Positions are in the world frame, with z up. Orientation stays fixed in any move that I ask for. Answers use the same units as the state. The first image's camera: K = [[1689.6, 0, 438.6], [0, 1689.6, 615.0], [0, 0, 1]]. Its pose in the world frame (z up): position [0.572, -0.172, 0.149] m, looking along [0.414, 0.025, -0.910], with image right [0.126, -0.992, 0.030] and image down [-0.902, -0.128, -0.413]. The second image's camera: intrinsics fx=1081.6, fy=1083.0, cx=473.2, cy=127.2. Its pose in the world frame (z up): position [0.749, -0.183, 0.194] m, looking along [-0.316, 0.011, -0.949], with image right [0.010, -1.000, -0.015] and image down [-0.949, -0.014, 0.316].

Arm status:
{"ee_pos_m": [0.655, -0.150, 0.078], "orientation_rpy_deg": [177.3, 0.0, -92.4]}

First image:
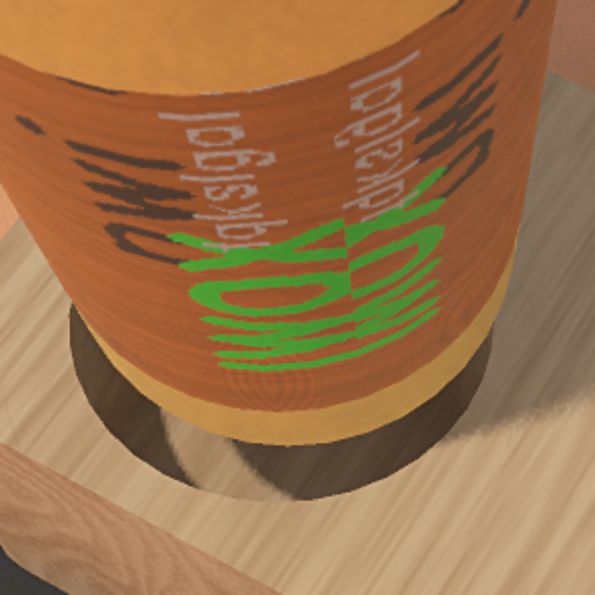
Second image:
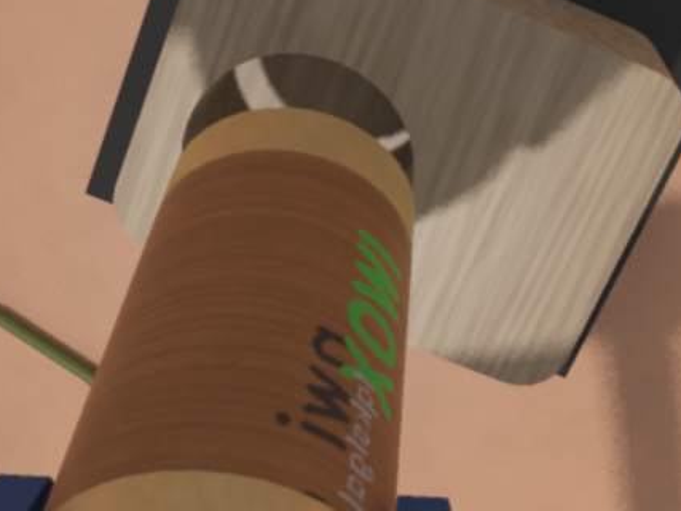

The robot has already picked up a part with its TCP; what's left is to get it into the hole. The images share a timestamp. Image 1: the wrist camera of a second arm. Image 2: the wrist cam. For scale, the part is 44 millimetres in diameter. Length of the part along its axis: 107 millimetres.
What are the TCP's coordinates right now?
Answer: [0.655, -0.150, 0.078]
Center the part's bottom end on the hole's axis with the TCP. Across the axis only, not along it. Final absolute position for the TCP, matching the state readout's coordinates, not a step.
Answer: [0.656, -0.148, 0.078]
